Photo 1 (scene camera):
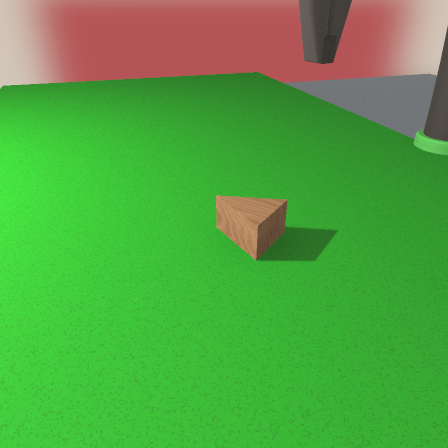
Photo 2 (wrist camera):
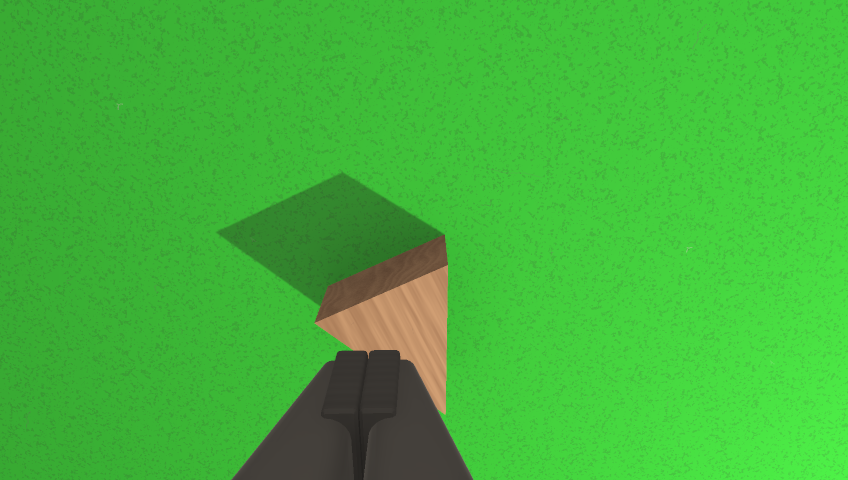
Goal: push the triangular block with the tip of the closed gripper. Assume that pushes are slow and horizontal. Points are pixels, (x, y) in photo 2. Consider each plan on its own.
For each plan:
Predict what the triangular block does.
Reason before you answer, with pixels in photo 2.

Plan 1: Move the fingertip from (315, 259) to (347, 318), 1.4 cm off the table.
Center of mass: (404, 316)
Looking along the push, its line passes 2.7 cm right of the center of mass.
Pushing on the right turns it counterclockwise.
Answer: It slides, and turns counterclockwise by about 35° (seen from above).

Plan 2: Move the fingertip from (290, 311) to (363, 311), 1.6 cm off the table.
Center of mass: (404, 316)
The line of the push goes through the center of mass.
The fingertip meets that side 51° from head-on, so it slides along it, and the force ends up left of the center of mass.
That turns it clockwise.
Answer: It slides, and turns clockwise by about 25° (seen from above).

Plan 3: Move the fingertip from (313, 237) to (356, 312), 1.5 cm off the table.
Center of mass: (404, 316)
Looking along the push, its line passes 2.1 cm right of the center of mass.
Pushing on the right turns it counterclockwise.
Answer: It slides, and turns counterclockwise by about 25° (seen from above).

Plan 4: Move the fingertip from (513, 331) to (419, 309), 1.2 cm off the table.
Center of mass: (404, 316)
Looking along the push, its line passes 0.2 cm right of the center of mass.
That leaves almost no lever to turn it.
Answer: It slides along with almost no turn.

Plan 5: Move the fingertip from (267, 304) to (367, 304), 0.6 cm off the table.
Center of mass: (404, 316)
Looking along the push, its line passes 0.1 cm right of the center of mass.
The fingertip meets that side 51° from head-on, so it slides along it, and the force ends up left of the center of mass.
That turns it clockwise.
Answer: It slides, and turns clockwise by about 25° (seen from above).
